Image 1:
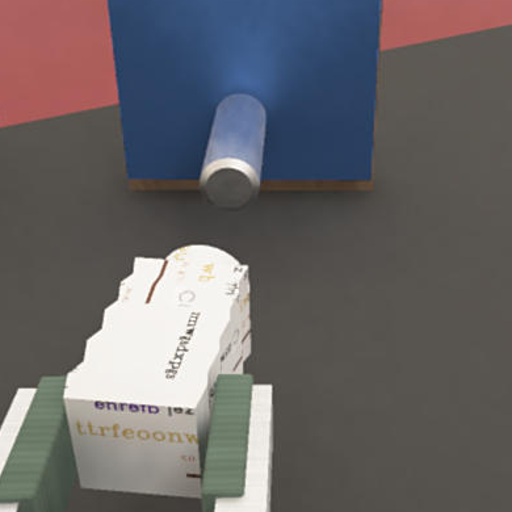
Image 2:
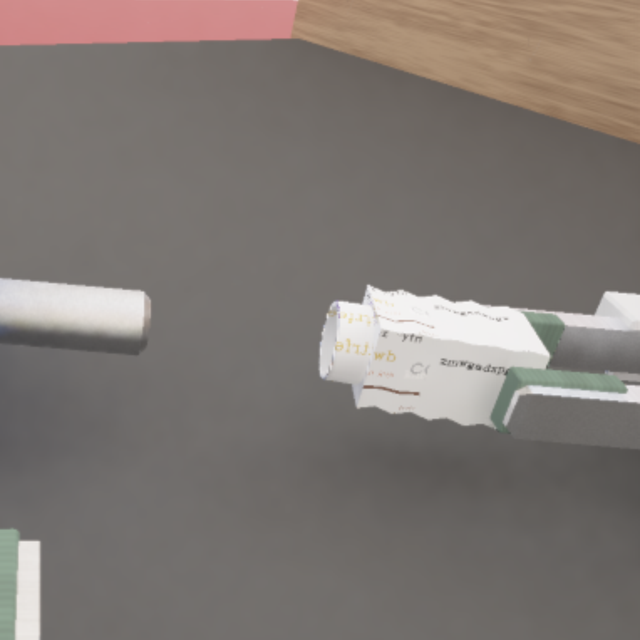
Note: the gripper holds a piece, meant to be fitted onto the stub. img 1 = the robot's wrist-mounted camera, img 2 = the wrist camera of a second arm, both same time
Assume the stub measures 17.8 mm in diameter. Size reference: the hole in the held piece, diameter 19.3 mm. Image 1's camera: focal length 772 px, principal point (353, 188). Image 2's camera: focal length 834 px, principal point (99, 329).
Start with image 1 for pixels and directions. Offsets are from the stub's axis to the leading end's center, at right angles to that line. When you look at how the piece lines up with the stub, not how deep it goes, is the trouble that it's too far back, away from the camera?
No
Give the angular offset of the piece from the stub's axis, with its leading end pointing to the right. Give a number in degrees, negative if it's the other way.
7.5
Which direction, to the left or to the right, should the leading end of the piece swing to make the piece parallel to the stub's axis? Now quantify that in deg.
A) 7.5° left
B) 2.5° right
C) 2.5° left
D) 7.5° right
A
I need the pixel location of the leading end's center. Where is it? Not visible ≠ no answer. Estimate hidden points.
(204, 283)
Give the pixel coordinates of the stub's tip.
(229, 188)
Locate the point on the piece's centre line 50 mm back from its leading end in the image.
(138, 442)
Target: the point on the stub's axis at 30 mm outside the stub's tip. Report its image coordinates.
(220, 242)
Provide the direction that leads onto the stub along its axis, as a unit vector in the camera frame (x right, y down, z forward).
[-0.06, -0.48, 0.88]
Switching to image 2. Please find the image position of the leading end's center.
(328, 339)
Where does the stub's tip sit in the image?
(147, 324)
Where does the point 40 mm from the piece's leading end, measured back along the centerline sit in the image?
(477, 363)
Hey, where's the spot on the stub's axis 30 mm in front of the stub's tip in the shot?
(255, 333)
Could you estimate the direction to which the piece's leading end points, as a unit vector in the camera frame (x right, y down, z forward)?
[-0.98, -0.16, 0.08]
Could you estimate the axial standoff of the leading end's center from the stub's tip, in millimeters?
50.0 mm
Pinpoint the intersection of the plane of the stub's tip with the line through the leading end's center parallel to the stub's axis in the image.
(148, 323)
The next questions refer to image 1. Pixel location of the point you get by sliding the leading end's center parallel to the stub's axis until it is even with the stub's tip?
(222, 184)
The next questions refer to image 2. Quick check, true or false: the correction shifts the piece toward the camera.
False
